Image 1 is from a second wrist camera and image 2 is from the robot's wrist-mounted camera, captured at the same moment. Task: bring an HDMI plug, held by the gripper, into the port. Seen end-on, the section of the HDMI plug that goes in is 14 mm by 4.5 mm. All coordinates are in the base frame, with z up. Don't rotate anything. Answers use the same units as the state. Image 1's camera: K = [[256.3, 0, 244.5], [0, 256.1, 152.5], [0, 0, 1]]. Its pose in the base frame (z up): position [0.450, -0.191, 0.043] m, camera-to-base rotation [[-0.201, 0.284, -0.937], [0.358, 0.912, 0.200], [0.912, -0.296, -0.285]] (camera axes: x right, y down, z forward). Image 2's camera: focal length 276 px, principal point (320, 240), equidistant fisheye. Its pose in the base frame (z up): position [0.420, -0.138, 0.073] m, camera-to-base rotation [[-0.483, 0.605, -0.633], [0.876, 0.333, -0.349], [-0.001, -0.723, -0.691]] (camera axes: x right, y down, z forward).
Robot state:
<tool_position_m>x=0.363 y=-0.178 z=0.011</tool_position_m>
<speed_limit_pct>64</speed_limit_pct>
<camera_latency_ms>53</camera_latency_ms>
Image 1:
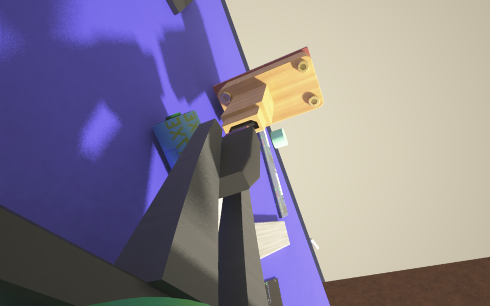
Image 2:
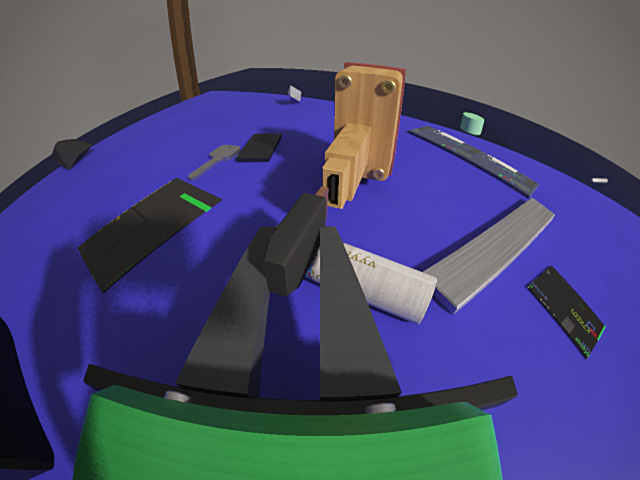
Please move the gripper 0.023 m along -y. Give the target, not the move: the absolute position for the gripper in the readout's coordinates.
x=0.363 y=-0.201 z=0.011
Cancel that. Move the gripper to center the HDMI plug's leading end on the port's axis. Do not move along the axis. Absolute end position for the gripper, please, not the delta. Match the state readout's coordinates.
x=0.363 y=-0.177 z=0.011
